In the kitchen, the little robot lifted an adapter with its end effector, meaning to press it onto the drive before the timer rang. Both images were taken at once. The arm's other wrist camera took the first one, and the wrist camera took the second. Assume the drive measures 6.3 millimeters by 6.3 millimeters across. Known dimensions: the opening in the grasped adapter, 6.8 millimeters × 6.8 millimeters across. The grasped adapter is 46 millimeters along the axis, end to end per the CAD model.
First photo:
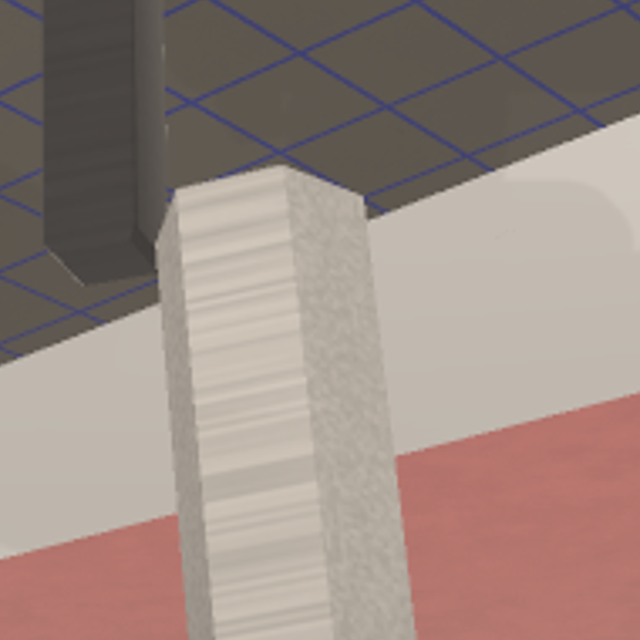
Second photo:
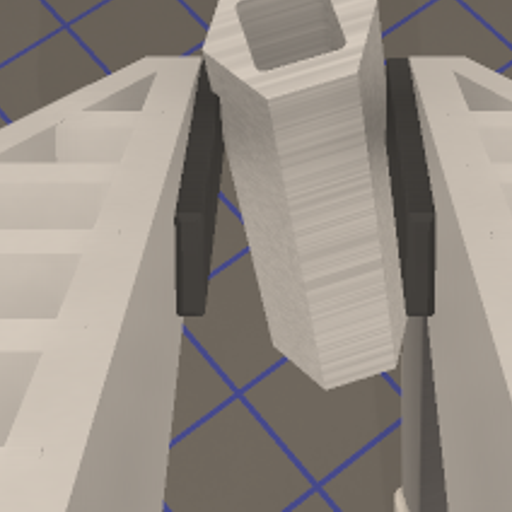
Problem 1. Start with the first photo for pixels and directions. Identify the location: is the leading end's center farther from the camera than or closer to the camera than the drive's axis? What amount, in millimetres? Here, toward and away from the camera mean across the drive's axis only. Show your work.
The first photo: leading end at (258, 216), drive at (106, 263)
The second photo: leading end at (342, 325), drive at (444, 258)
Let g be the gap along the axis, d the offset away from the first photo's camera, and s the offset to the right in the first photo
s ≈ 9.4 mm
In the first photo it looks -2.8 mm out along the axis: 0.9 g + 0.44 d - 0.01 s = -2.8
In the second photo it looks -6.5 mm out along the axis: 0.51 g + 0.86 d - 0.04 s = -6.5
Solving: g = 0.7 mm, d = -7.5 mm
Answer: 7.5 mm closer
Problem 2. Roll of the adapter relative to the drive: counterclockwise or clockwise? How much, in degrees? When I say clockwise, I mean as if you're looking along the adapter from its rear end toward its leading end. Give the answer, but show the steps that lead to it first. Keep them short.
Across its leading end, its midline runs from (161, 238) to (356, 193)
Matched to the drive, that would run from (162, 238) to (355, 193)
So it's rolled about 1° clockwise
Answer: 1 degree clockwise
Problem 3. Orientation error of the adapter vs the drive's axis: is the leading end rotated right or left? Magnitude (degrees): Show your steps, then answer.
Leading end at (258, 216)
20 mm back along its center line: (289, 524)
If it were straight, that would be at (269, 527)
The difference has a component of 19.8 px right
At about 17.43 px/mm, that's 19.8 / 17.43 = 1.1 mm
Its rear end leans asin(1.1 / 20) = 3° that way, so its leading end points left
Answer: 3 degrees left
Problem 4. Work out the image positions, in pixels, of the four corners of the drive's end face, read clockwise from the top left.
(51, 252), (130, 238), (160, 273), (83, 287)
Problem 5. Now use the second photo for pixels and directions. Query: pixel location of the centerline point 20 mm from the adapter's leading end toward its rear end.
(322, 212)
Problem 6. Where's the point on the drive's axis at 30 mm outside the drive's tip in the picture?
(451, 69)
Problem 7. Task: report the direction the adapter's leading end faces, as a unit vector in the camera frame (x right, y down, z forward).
[0.10, 0.64, 0.76]
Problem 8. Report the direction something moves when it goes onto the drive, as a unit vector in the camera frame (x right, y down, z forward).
[0.04, 0.66, 0.75]
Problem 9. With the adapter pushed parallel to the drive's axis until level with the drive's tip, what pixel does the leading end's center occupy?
(342, 329)
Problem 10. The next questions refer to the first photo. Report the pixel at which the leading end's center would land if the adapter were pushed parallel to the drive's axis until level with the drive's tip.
(257, 204)
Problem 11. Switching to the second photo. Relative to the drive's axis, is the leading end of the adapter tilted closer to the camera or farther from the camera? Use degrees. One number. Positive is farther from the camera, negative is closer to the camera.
1
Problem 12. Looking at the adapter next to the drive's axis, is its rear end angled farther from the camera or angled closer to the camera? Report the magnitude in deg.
1 degree closer
